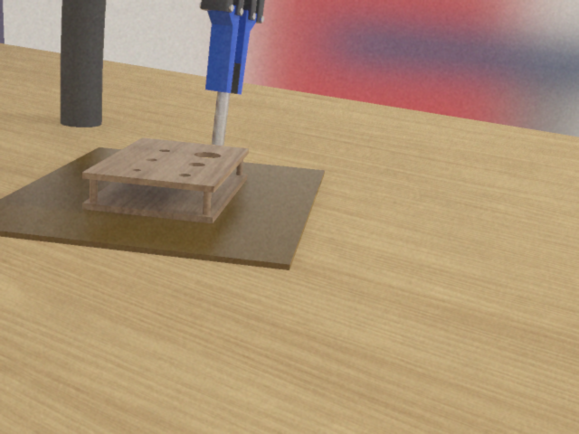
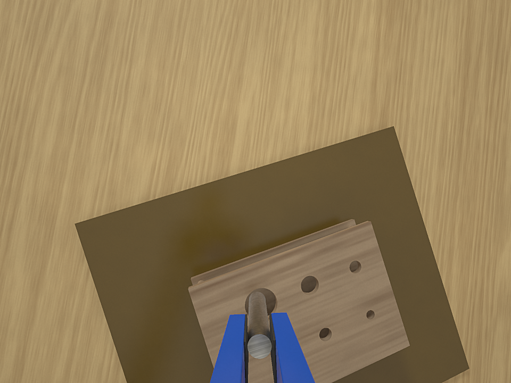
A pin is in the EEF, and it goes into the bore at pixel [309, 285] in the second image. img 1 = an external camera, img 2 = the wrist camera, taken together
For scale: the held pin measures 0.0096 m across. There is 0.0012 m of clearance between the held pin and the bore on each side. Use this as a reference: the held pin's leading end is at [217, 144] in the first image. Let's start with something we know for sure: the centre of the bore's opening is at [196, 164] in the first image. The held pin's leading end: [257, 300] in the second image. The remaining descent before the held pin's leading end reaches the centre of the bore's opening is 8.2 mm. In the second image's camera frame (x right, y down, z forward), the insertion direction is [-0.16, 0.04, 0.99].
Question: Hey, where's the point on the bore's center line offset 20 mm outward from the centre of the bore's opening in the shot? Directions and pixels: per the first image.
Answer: [197, 136]
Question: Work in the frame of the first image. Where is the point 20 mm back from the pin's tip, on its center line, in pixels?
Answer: [220, 118]
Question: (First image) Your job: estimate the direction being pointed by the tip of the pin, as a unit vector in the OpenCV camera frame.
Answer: [-0.13, 0.98, 0.16]
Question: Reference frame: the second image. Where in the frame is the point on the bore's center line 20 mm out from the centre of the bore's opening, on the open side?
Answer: [322, 296]
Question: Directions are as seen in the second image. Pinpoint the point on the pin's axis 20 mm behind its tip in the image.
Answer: [257, 314]
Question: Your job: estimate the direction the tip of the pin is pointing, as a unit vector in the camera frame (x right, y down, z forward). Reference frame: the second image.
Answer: [-0.01, 0.03, 1.00]
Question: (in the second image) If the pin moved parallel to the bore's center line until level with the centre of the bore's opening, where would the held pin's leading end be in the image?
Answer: [254, 295]
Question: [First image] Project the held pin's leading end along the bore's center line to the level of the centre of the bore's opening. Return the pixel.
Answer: [217, 155]
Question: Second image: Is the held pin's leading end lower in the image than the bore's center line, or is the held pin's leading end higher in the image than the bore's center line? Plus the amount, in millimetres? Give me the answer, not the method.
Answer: 4 mm lower
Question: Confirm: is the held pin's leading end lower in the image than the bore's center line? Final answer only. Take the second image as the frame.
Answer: yes
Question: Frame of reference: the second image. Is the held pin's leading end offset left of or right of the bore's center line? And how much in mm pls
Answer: 35 mm left
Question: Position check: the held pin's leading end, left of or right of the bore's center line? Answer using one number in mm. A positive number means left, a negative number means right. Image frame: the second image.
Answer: 35
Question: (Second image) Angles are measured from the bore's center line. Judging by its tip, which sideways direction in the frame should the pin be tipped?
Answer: Left
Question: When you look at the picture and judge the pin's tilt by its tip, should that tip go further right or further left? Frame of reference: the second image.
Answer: The tip should go further left.
